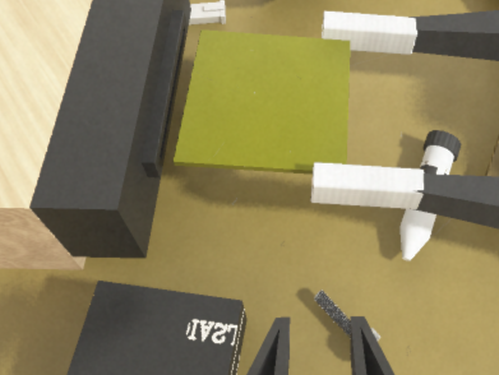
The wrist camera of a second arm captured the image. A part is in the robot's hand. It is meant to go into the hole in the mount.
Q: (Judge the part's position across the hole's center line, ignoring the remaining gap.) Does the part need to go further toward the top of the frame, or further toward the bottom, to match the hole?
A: Further toward the top
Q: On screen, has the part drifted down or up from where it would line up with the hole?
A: Down
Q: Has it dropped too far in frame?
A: Yes
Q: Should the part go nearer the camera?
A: No
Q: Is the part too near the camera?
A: Yes
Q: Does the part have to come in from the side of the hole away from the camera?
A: No
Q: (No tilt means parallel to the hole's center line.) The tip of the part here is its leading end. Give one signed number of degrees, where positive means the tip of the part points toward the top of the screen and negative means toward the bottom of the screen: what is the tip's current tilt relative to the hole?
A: 2.1
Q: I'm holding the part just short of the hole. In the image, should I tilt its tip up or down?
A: Down
